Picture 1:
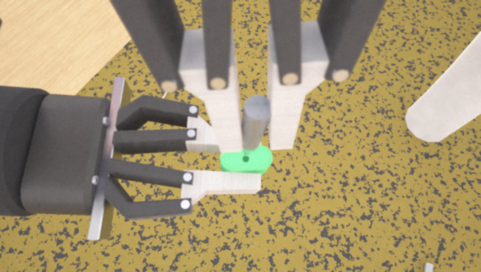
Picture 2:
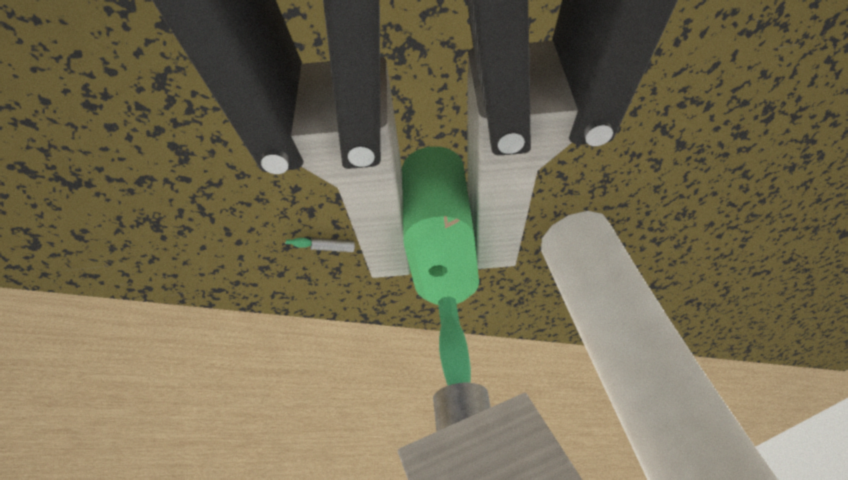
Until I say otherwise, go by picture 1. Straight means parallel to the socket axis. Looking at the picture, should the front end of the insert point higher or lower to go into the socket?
higher
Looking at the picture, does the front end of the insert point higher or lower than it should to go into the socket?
lower
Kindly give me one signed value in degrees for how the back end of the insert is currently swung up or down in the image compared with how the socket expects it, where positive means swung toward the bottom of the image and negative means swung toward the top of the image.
-2°
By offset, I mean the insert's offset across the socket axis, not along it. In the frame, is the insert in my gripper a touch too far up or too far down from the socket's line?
up
